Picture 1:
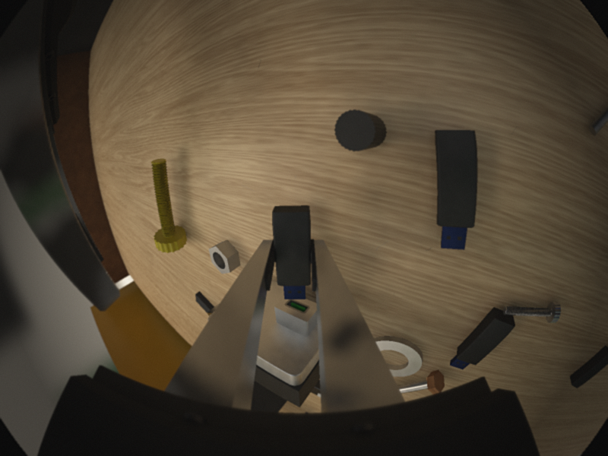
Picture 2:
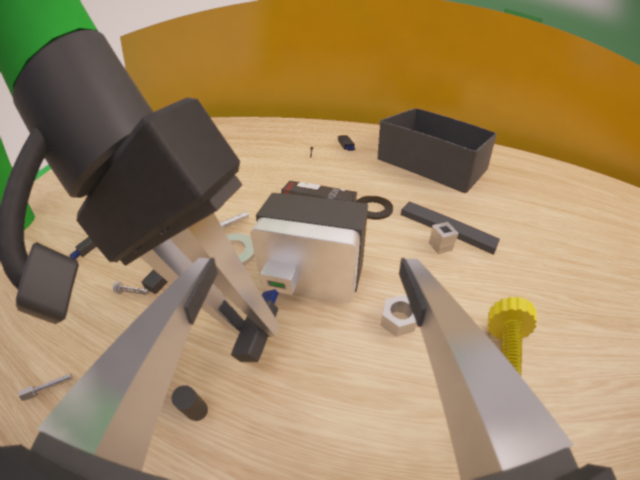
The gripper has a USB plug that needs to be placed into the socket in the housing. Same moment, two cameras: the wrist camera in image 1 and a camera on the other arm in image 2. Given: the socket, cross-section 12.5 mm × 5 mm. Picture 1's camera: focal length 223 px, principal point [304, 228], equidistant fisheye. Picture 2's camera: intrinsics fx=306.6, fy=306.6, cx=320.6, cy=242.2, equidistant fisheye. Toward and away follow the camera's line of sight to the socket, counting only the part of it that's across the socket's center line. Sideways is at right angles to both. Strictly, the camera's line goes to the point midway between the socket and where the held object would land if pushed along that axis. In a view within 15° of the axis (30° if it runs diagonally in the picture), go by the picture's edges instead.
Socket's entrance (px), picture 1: [297, 305]
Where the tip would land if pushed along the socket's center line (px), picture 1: [295, 308]
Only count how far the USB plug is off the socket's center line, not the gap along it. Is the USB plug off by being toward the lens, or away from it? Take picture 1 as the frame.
Toward the lens, 1.8 mm.
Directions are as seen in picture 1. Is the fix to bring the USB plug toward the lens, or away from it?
Away from the lens, 1.8 mm.
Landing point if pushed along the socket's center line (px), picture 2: [275, 282]
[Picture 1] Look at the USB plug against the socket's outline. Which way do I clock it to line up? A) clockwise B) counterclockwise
A
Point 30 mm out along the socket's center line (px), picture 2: [260, 317]
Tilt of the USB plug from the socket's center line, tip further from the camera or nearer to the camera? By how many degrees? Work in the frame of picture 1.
3° nearer
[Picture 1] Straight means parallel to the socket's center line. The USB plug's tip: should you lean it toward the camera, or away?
away
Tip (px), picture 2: [271, 292]
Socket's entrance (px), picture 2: [276, 284]
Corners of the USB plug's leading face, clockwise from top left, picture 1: [284, 294], [305, 294], [305, 299], [284, 299]
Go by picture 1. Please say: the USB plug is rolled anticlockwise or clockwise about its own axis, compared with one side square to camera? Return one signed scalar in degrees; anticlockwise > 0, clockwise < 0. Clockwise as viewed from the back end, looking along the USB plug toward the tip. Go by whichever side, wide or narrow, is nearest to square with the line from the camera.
-4
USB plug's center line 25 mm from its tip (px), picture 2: [258, 321]
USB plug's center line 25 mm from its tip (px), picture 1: [293, 259]
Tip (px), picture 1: [295, 297]
